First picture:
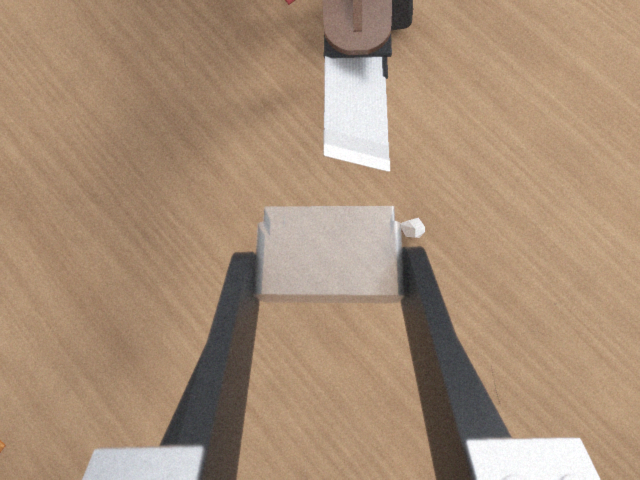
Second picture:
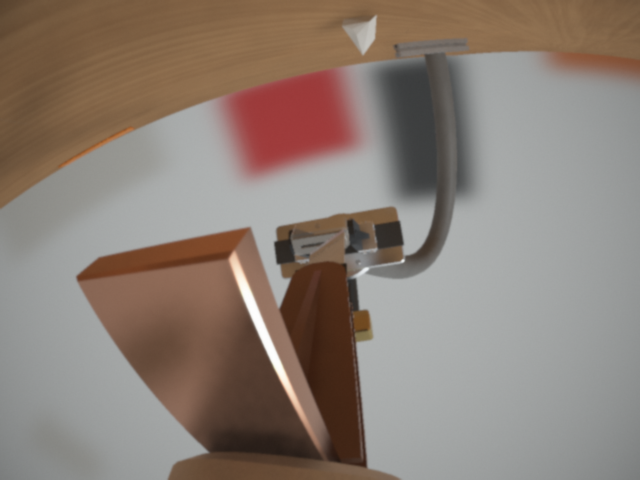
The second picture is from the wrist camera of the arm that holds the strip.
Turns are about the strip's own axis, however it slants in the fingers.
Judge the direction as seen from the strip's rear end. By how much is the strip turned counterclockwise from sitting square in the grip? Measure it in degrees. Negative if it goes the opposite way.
27.6
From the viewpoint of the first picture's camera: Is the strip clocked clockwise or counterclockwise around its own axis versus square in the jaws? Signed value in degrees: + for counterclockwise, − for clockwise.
-27.6
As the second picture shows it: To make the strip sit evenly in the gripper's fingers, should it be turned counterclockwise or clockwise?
clockwise
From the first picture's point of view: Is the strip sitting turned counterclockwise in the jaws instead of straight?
no
